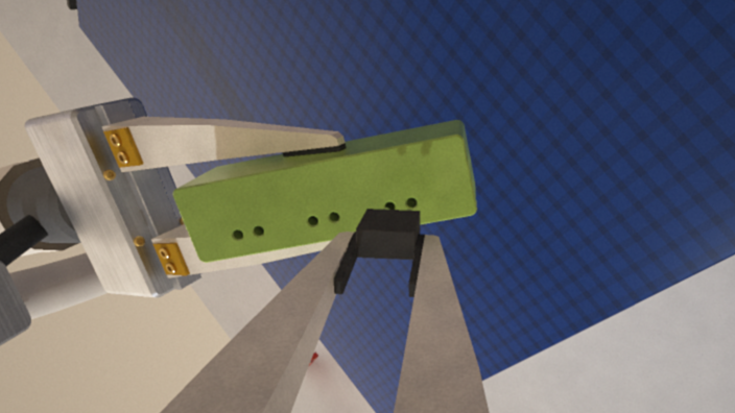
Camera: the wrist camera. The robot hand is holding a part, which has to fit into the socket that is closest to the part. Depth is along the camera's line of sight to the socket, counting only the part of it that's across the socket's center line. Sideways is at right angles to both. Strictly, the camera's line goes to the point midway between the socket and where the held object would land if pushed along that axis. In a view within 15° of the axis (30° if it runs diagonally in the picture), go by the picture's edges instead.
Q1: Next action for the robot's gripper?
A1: Roll the part 13° counterclockwise, as seen from its back end. Then guide it straight in.

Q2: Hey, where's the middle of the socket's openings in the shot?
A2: [400, 205]

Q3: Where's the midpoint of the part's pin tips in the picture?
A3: [397, 212]

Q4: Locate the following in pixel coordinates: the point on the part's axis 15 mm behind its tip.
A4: [391, 227]

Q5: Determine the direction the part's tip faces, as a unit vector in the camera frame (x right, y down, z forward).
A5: [0.02, -0.36, 0.93]

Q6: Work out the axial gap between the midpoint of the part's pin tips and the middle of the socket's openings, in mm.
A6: 8.8

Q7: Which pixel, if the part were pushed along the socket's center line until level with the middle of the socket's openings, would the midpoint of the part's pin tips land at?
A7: [400, 204]

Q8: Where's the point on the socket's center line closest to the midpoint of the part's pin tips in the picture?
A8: [397, 213]
